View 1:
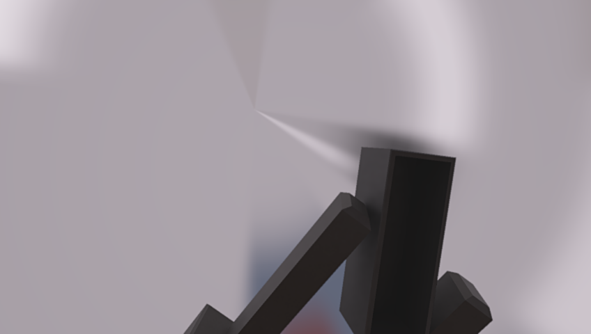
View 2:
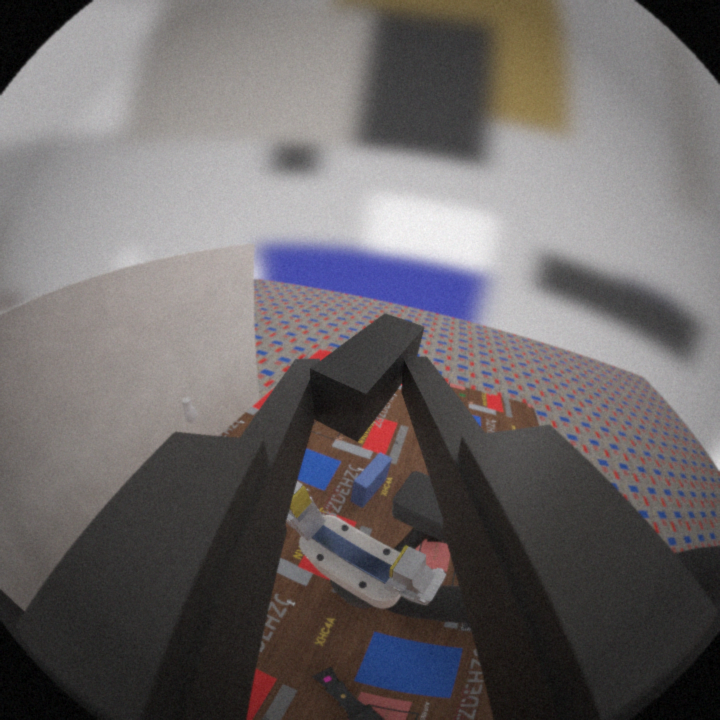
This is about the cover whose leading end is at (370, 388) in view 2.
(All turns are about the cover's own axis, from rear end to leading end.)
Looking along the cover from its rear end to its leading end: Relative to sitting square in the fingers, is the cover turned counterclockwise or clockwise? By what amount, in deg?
Clockwise, 30°
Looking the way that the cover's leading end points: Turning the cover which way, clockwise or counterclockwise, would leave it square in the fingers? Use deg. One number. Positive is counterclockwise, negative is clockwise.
+30
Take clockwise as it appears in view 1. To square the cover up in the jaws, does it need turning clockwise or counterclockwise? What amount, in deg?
Clockwise, 30°
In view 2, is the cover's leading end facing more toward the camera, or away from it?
Away
